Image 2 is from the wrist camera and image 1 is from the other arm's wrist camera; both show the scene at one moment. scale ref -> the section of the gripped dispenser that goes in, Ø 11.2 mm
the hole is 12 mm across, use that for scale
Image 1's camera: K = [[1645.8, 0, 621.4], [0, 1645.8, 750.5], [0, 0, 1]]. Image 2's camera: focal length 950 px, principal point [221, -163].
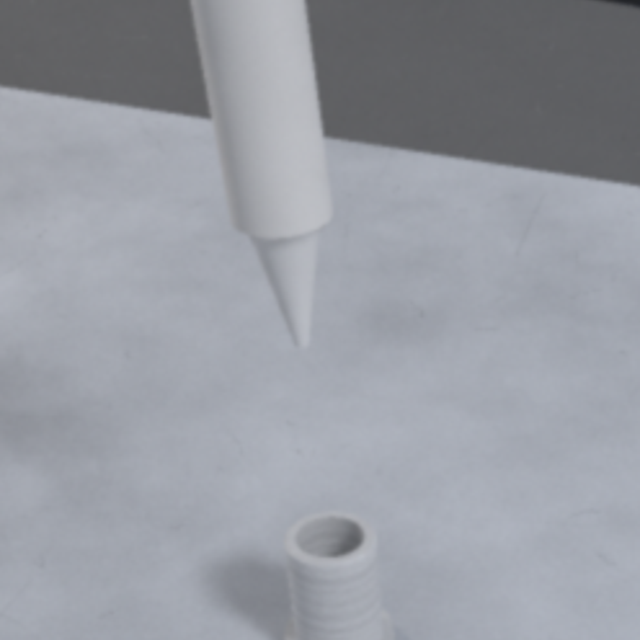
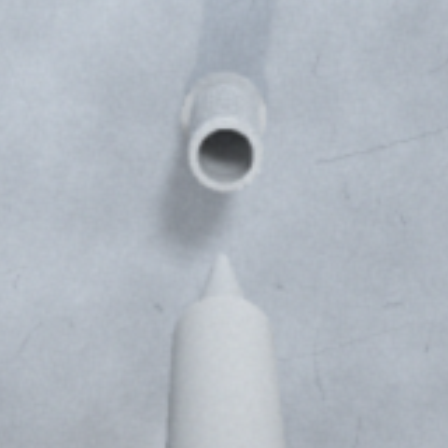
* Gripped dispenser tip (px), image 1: [301, 344]
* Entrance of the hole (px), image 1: [330, 536]
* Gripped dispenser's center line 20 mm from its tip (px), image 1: [283, 224]
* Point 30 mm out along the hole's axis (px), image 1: [315, 386]
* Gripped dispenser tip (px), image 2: [221, 259]
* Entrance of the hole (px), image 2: [225, 155]
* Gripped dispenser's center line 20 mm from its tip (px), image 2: [223, 336]
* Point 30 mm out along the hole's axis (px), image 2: [228, 225]
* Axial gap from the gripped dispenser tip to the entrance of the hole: 36.0 mm
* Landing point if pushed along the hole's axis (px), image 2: [218, 169]
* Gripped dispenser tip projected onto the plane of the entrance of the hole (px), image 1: [320, 527]
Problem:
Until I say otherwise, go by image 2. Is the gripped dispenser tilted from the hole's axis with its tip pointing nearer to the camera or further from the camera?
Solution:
Nearer
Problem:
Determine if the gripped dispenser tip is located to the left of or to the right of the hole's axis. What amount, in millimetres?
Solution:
1.5 mm left
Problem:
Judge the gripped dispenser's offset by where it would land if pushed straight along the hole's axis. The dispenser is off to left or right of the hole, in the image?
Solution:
Left
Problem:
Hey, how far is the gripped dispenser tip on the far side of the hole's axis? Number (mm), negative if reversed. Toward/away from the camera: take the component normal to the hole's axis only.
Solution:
2.9
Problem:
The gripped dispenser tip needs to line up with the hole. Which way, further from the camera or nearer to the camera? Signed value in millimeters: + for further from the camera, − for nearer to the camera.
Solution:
-2.9
